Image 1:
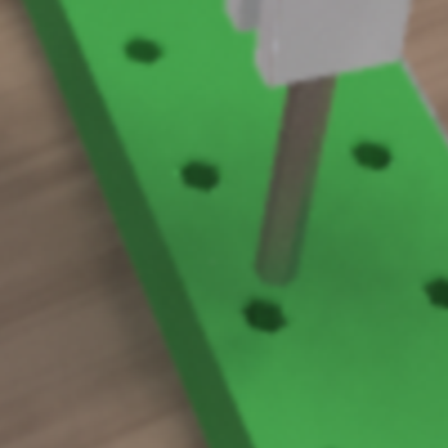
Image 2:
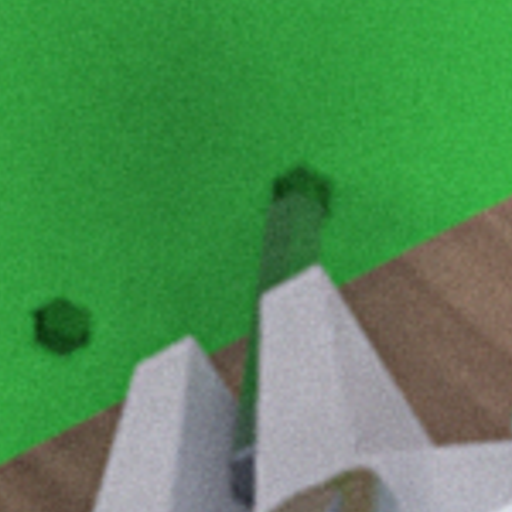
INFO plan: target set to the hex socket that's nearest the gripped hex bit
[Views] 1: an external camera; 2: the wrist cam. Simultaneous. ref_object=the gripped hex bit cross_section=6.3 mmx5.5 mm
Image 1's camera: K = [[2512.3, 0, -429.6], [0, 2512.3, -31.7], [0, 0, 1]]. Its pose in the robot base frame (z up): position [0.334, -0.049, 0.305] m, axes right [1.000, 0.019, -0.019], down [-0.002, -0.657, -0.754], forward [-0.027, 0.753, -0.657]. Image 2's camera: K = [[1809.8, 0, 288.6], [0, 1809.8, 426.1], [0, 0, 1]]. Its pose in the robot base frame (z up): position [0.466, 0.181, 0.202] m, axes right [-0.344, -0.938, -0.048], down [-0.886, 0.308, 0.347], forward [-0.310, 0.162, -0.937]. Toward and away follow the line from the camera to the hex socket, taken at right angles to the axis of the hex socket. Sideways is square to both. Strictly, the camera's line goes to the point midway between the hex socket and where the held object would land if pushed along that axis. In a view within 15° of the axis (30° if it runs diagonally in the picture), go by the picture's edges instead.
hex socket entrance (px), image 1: [265, 313]
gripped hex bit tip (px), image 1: [274, 274]
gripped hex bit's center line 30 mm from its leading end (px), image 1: [302, 131]
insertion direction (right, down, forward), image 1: [0.02, 0.75, 0.66]
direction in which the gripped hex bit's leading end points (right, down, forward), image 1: [0.06, 0.75, 0.66]
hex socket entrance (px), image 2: [299, 200]
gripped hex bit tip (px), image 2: [295, 220]
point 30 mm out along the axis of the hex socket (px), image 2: [285, 277]
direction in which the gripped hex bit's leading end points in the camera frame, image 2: [0.03, -0.38, 0.93]
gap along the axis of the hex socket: 8.6 mm
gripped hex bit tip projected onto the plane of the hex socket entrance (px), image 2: [299, 200]
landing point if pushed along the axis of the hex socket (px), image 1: [265, 312]
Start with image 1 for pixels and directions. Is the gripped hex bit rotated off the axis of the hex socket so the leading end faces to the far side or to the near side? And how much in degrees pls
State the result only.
far side, 1°
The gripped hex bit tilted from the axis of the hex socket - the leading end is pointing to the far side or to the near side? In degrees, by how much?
far side, 1°
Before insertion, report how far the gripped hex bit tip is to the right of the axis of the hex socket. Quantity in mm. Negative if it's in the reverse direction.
-0.1
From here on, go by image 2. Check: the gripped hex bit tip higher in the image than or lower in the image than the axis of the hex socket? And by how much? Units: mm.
lower, 0.1 mm
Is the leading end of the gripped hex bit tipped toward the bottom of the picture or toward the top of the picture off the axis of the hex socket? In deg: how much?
up, 2°
